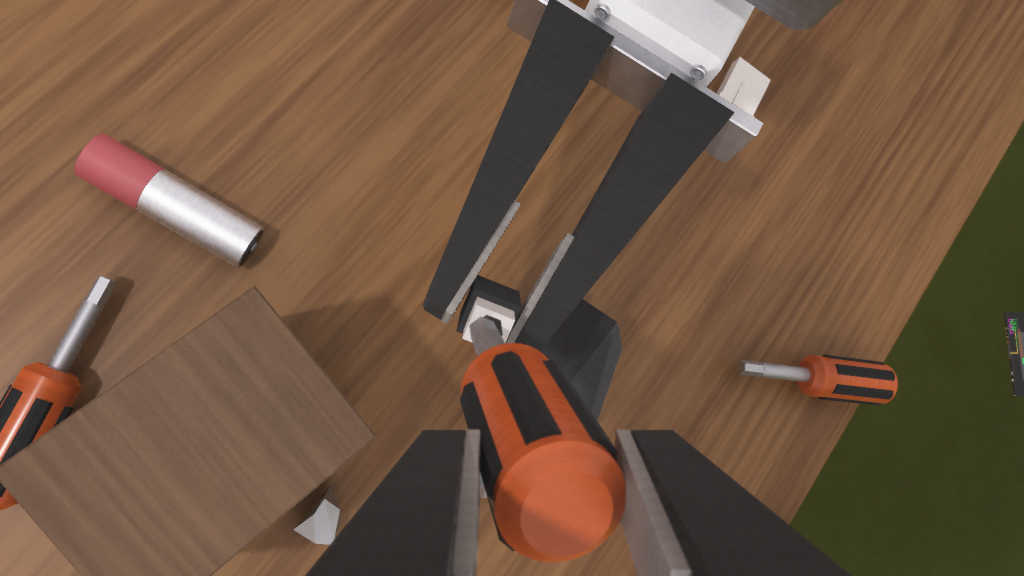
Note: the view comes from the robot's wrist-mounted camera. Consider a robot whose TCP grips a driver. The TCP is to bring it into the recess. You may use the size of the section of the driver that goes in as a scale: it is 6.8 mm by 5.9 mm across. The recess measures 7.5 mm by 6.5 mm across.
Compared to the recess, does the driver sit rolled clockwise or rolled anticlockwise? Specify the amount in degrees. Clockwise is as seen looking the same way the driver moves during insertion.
1° clockwise
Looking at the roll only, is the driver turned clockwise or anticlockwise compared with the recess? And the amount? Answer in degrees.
1° clockwise
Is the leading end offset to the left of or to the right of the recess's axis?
Left
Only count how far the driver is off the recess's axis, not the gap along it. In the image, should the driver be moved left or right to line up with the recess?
Right
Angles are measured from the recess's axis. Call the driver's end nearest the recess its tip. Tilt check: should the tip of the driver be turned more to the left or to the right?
right
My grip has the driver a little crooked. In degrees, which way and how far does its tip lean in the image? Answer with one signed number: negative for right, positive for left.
9°
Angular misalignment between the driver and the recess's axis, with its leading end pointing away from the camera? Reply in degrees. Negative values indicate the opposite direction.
-3
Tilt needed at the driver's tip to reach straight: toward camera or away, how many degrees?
Away, 3°
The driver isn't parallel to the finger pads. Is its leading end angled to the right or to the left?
Left
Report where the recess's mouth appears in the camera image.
(488, 329)
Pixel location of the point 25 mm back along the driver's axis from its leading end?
(498, 365)
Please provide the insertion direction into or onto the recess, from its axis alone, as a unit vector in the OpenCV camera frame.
[-0.02, -0.21, 0.98]
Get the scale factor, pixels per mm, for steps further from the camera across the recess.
4.0
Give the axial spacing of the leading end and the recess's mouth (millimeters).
0.6
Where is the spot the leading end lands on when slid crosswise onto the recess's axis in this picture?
(488, 330)
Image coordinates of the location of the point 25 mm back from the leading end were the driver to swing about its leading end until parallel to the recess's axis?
(479, 360)
